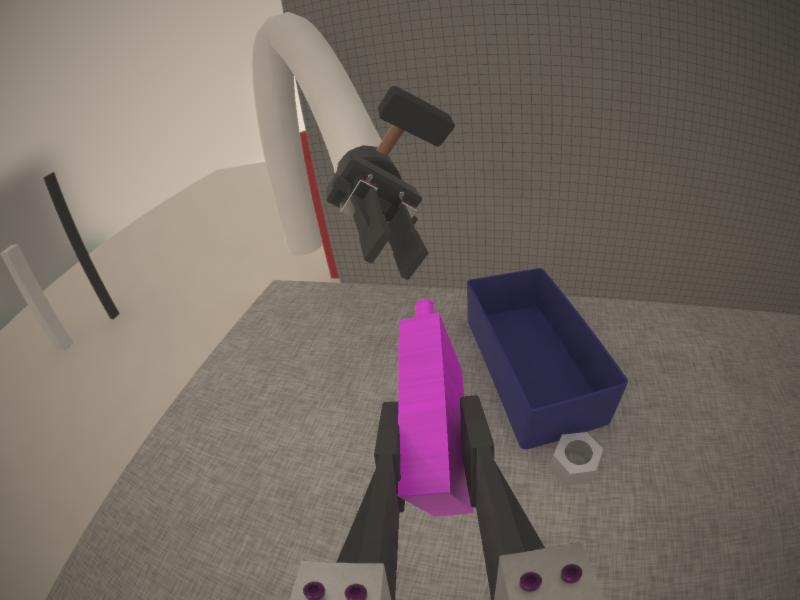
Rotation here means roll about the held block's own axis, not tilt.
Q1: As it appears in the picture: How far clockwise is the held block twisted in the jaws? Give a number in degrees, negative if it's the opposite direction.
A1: -13
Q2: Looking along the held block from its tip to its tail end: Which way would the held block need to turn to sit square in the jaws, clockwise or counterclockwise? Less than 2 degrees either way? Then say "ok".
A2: Counterclockwise
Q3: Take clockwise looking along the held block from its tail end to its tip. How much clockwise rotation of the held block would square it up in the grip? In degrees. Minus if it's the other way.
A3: 13
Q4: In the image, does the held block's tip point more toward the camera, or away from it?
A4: Away
